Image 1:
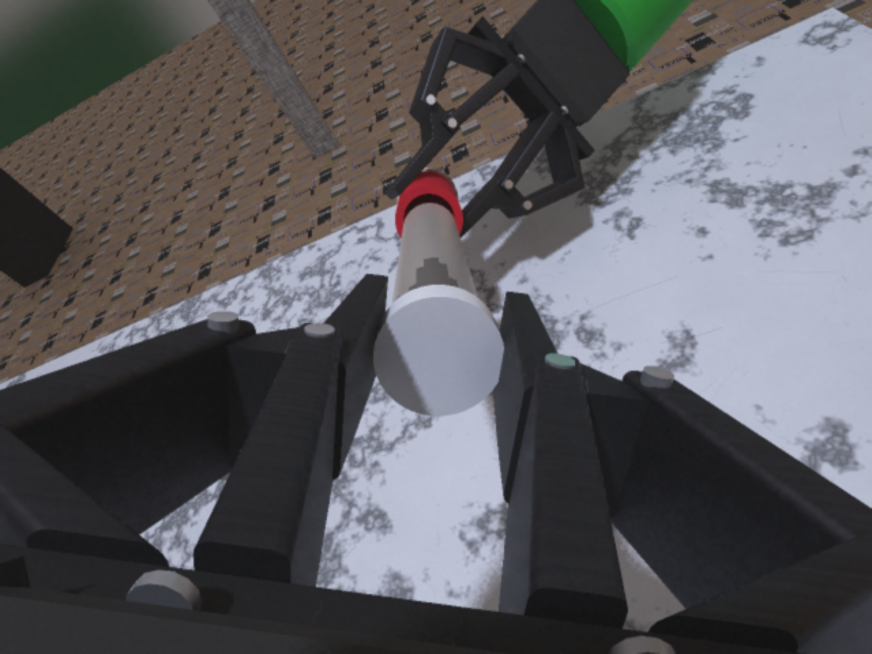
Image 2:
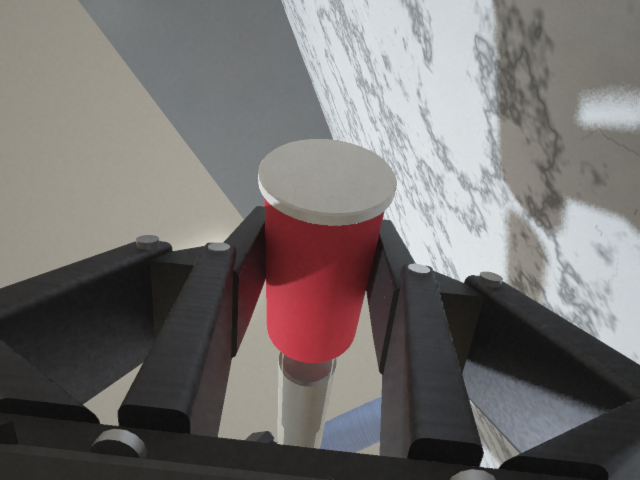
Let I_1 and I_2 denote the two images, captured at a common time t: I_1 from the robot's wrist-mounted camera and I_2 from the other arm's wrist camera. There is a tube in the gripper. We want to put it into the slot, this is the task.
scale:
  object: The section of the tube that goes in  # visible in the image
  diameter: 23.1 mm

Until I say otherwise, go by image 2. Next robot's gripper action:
It's lined up and straight, so push it straight in.
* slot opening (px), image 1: (428, 220)
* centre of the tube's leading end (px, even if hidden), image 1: (429, 229)
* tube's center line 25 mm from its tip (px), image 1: (430, 243)
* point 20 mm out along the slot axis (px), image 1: (429, 228)
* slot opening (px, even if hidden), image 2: (311, 323)
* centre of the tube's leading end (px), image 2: (307, 358)
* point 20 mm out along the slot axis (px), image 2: (308, 354)
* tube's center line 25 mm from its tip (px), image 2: (304, 389)
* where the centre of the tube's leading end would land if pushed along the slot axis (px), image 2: (311, 323)
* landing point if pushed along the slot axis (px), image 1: (429, 219)

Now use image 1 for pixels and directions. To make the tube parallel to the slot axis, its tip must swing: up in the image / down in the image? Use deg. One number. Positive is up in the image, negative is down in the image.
0

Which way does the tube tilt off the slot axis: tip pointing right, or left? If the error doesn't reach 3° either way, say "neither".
neither
